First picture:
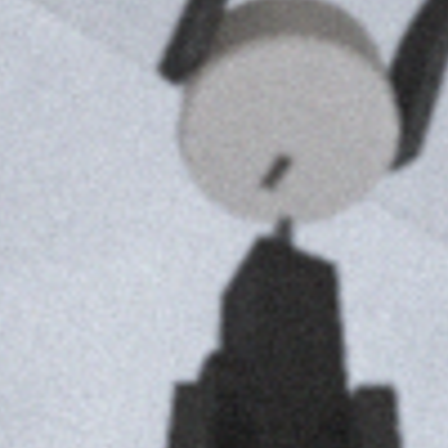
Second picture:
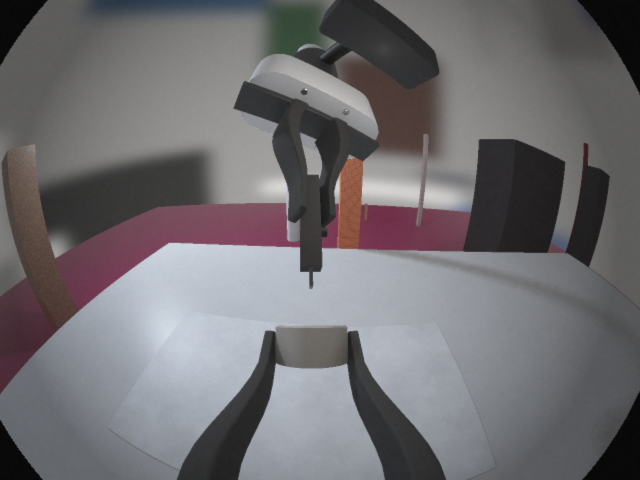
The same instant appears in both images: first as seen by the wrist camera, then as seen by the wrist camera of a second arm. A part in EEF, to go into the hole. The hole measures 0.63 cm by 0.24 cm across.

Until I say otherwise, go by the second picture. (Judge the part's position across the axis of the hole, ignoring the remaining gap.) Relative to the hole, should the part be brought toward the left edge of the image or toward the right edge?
It should be brought toward the left edge.
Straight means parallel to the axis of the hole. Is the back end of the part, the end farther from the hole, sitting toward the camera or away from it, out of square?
Away from it
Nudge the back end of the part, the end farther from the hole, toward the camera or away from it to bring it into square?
Toward the camera
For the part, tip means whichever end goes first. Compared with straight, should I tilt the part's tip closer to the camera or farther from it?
Farther from the camera.
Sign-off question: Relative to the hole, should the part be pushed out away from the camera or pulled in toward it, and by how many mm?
Out away from the camera, 1.7 mm
